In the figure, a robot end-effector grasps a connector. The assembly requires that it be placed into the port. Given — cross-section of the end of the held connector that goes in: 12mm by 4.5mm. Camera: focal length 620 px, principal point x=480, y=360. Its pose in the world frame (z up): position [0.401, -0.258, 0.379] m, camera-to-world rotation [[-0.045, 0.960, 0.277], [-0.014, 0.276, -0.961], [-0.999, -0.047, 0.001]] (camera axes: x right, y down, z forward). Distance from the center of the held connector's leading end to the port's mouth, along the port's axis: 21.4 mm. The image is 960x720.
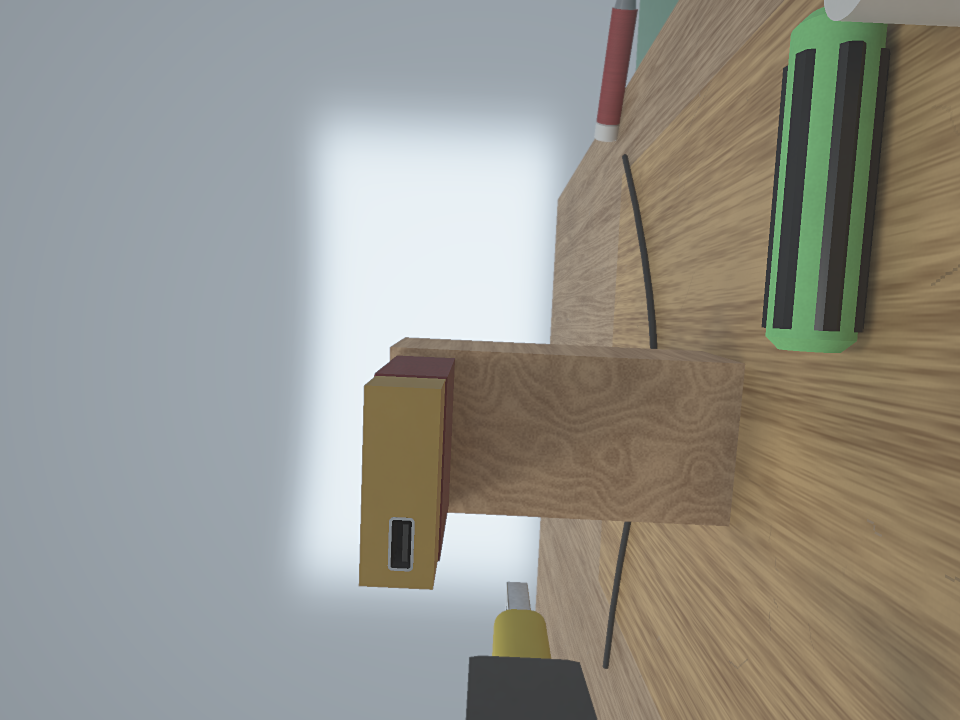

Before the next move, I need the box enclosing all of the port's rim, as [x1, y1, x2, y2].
[390, 519, 411, 568]

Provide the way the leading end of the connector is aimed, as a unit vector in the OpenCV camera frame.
[0.01, -0.19, 0.98]

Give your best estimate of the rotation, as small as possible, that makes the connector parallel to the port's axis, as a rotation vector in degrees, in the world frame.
[0, 0, 4]

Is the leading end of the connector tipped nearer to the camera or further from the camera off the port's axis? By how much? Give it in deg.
4.1° nearer

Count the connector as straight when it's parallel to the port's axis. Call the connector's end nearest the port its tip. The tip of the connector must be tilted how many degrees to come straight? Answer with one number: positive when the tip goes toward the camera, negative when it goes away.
-4.1°

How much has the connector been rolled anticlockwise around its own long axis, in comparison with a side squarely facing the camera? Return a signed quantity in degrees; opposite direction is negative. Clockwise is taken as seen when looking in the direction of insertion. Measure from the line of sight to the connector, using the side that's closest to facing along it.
-7.8

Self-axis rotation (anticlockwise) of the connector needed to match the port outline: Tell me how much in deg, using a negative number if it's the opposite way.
0.0

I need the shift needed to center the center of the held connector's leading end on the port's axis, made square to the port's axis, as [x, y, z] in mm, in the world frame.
[-3.3, -0.5, 27.4]

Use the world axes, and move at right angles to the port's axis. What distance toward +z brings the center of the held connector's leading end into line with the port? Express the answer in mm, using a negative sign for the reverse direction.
+27.4

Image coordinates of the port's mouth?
x=401, y=544

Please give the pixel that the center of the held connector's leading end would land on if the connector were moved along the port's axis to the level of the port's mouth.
x=511, y=562

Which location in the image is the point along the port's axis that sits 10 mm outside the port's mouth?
x=395, y=562

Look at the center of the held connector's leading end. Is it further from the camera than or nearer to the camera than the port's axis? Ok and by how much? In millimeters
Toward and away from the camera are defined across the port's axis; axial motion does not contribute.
1.8 mm further

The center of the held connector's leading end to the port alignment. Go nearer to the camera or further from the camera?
nearer

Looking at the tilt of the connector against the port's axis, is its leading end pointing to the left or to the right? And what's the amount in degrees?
0.5° left

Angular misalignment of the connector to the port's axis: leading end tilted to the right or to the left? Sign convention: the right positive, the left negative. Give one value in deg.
-0.5

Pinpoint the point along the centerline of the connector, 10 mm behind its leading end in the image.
x=517, y=636

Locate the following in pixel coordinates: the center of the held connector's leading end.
x=515, y=607

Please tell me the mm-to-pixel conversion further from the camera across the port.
3.9

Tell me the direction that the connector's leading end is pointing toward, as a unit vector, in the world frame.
[0.09, -1.00, 0.00]

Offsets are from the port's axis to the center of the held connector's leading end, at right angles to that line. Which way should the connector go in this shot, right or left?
It should go left.

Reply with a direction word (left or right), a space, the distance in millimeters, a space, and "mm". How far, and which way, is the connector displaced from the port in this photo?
right 27.5 mm
